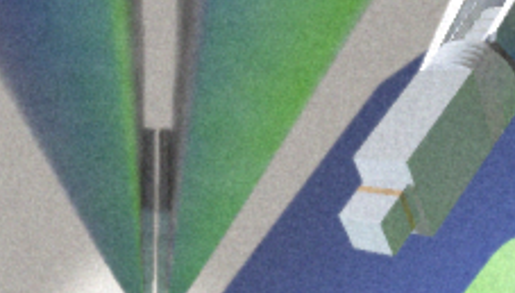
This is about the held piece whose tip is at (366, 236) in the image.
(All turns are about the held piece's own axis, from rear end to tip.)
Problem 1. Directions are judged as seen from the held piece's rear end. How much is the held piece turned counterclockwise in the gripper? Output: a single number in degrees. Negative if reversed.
30

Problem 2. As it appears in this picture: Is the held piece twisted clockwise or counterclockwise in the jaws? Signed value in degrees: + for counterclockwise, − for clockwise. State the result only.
-30

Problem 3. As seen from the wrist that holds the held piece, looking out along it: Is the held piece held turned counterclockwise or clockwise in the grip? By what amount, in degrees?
Counterclockwise, 30 deg

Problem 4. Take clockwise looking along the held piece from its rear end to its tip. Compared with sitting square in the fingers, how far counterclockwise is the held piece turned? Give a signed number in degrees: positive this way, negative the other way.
30
